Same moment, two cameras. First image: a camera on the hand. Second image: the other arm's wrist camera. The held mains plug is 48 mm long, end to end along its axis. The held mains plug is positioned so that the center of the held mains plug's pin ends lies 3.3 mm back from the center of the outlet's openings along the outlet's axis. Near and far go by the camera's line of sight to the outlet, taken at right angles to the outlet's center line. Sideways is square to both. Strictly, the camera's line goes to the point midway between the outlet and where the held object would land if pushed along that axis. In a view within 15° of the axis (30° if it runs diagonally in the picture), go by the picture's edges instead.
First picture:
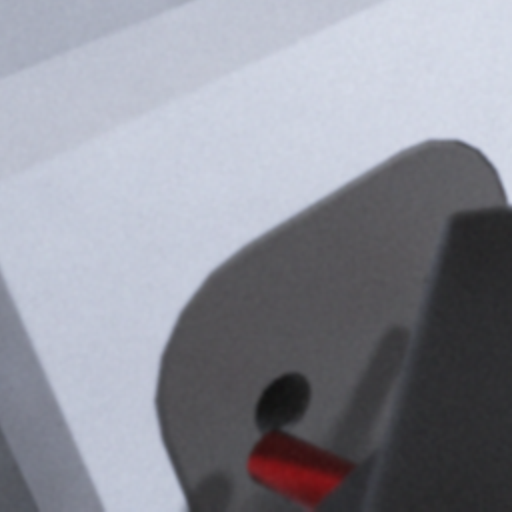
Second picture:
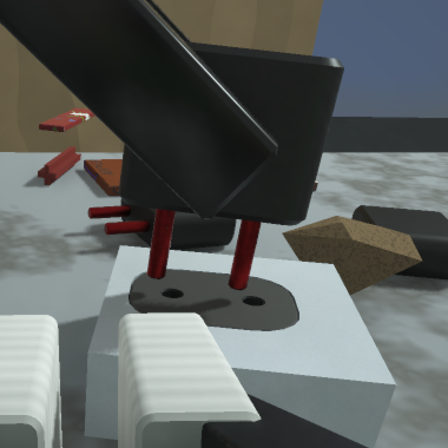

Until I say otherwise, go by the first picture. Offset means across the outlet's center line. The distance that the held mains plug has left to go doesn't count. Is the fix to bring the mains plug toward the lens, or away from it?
Away from the lens, 2.3 mm.

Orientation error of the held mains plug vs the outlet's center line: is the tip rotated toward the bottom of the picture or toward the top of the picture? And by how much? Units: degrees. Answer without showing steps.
5.2° down

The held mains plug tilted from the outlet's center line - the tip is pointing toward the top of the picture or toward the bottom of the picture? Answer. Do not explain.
Down

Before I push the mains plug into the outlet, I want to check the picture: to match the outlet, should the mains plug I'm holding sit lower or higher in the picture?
higher

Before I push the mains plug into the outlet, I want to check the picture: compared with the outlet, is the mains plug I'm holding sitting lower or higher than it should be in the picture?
lower
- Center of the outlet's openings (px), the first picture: [369, 340]
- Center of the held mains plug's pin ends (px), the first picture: [355, 382]
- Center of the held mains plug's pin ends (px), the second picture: [196, 282]
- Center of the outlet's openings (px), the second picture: [212, 297]
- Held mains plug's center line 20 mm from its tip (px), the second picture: [212, 194]
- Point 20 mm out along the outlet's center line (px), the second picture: [225, 212]
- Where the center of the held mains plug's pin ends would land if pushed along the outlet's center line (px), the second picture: [194, 295]
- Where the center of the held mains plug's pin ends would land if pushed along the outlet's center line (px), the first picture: [332, 369]

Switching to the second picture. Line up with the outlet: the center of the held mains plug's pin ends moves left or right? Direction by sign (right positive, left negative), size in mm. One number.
4.2
